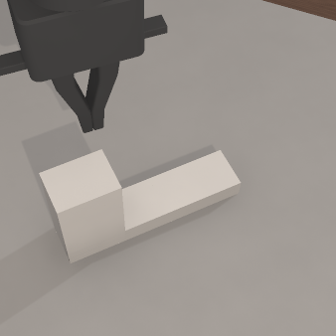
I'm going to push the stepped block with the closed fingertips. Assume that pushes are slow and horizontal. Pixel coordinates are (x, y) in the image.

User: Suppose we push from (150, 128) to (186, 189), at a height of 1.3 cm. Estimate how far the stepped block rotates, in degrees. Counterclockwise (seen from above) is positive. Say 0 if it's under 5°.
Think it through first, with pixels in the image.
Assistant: In the image, it goes mostly down.
The center of mass is at (114, 204). Projected to the push's height, it's at (115, 214).
The push's line passes right of the center of mass.
Pushing down, right of the center of mass, turns it clockwise.
Answer: -20
